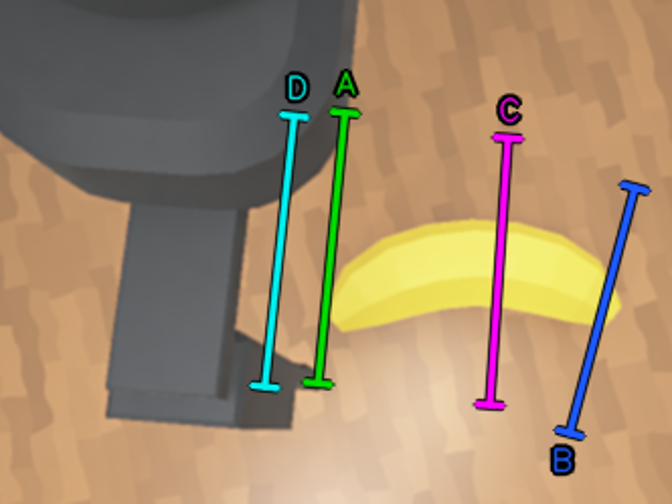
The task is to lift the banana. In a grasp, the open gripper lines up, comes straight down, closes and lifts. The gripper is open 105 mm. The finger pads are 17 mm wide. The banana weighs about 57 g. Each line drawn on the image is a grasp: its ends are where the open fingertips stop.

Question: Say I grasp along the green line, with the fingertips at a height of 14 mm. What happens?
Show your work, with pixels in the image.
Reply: Open fingertips: [318, 383] and [344, 112]
Way in: clear.
The fingers overlap it by 7 mm from their tips.
They meet a corner or a slope.
That's too steep for friction to hold.
Answer: It slips out as the fingers close.
